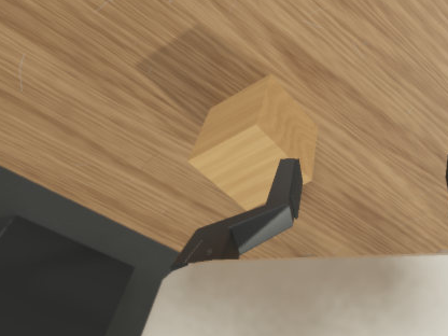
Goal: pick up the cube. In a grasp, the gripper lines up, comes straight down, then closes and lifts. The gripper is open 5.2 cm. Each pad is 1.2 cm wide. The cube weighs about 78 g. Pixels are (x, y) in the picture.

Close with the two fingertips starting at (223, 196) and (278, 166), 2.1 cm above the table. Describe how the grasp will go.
A finger hits the cube on the way in.
